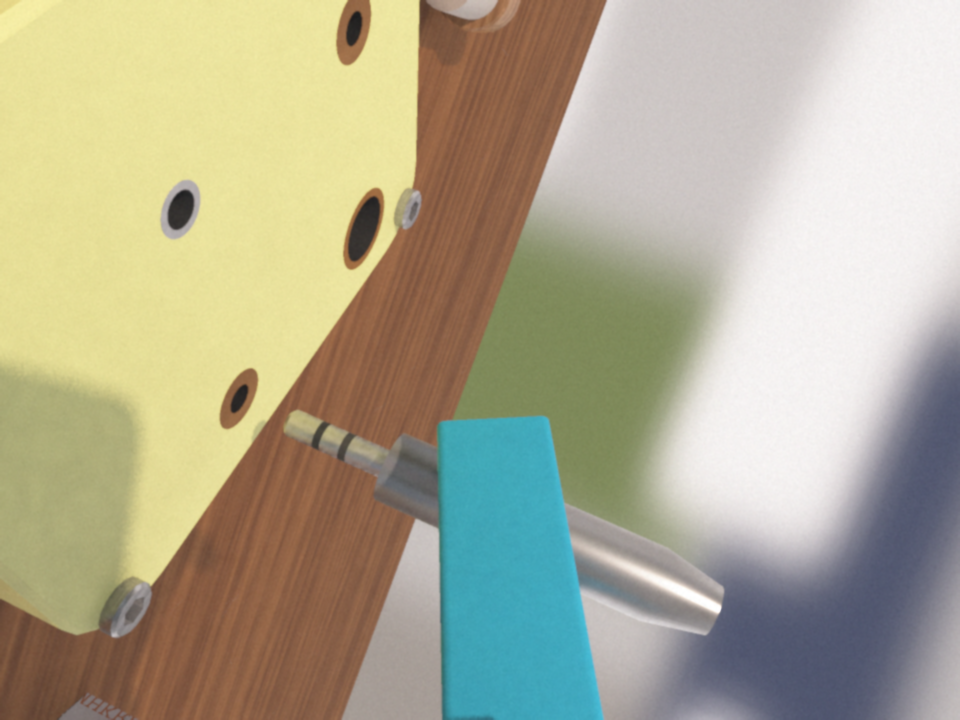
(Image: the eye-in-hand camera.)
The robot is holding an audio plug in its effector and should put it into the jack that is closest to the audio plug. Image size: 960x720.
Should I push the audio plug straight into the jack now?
Yes. It's lined up and straight, so push it straight in.
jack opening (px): (239, 398)
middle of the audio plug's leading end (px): (288, 421)
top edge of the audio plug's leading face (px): (293, 412)
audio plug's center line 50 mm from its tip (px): (678, 594)
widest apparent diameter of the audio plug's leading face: 20 px
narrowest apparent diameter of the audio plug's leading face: 7 px
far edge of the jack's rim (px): (245, 401)
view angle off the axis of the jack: 66 deg
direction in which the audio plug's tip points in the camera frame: [-0.91, -0.38, 0.17]
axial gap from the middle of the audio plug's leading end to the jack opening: 7 mm
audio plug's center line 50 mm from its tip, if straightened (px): (679, 591)
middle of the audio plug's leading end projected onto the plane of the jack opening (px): (239, 399)
